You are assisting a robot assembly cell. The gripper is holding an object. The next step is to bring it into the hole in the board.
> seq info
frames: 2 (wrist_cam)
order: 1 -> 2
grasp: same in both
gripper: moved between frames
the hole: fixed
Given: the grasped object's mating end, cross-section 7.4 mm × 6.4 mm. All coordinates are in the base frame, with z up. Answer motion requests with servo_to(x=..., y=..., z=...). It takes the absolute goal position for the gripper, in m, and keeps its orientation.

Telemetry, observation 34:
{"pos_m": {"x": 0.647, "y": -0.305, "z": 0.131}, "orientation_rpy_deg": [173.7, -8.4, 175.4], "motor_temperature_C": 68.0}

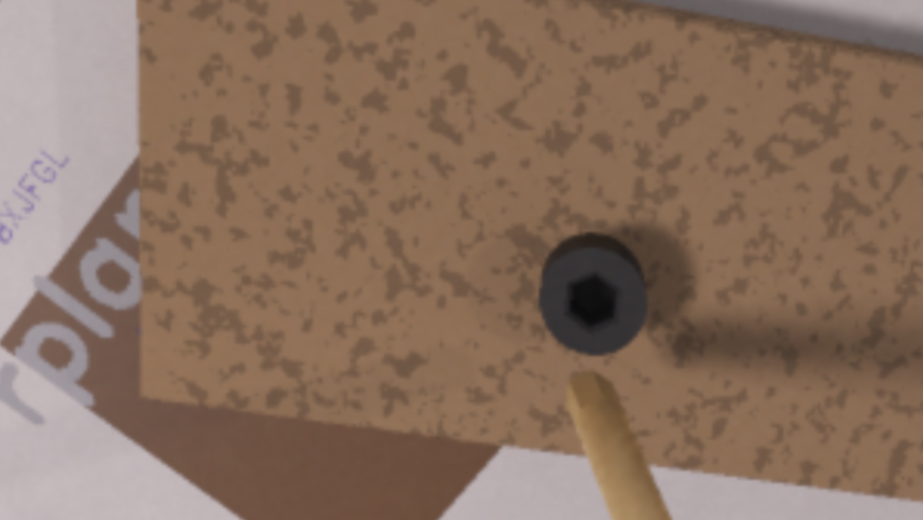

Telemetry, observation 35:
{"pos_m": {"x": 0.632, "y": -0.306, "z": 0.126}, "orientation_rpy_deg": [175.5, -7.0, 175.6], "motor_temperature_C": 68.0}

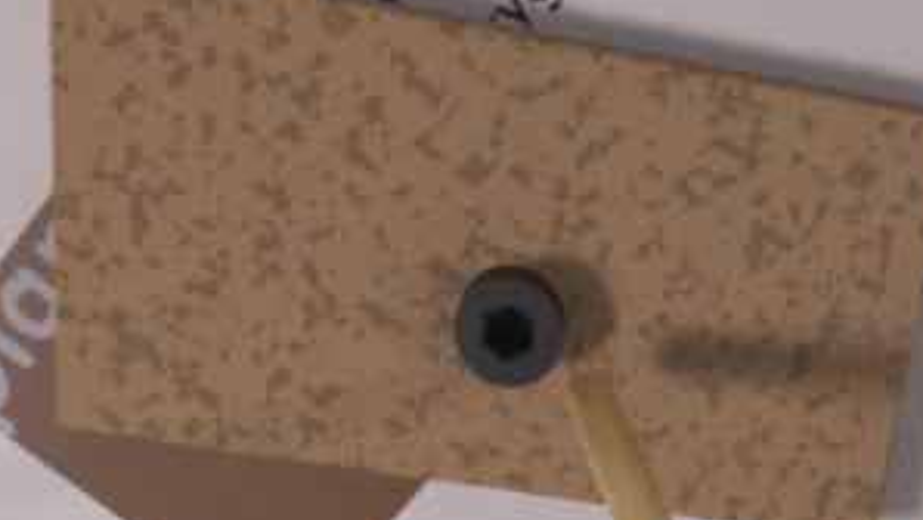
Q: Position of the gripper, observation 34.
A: {"x": 0.647, "y": -0.305, "z": 0.131}

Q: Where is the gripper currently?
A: {"x": 0.632, "y": -0.306, "z": 0.126}
